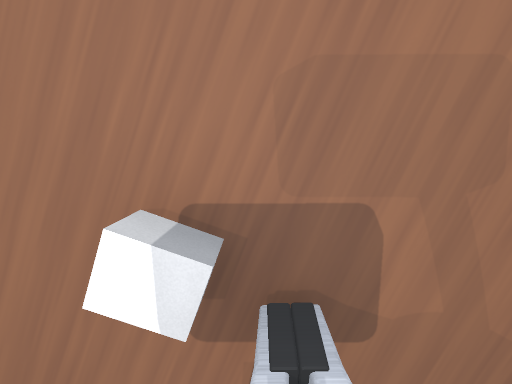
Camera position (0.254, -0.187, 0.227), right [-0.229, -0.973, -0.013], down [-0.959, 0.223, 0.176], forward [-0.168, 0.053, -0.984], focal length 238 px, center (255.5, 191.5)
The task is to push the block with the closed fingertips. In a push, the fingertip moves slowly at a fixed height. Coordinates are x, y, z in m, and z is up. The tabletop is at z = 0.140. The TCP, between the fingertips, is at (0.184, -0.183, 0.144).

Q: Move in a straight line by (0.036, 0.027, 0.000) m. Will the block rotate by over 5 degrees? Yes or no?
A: Yes

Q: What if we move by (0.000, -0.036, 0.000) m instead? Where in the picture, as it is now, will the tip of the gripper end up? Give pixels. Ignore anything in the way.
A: (380, 308)

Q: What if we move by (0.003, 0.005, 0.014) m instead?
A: (278, 351)

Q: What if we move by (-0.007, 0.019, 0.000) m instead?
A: (246, 349)

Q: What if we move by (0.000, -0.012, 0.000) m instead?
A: (318, 320)
